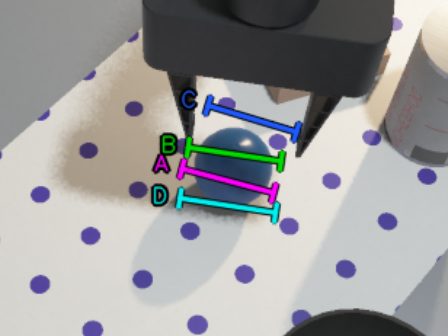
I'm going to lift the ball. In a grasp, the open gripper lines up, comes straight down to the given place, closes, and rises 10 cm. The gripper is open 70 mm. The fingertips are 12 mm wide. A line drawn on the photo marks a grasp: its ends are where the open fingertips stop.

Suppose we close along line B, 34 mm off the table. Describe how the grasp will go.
It's held firmly, and lifts cleanly.
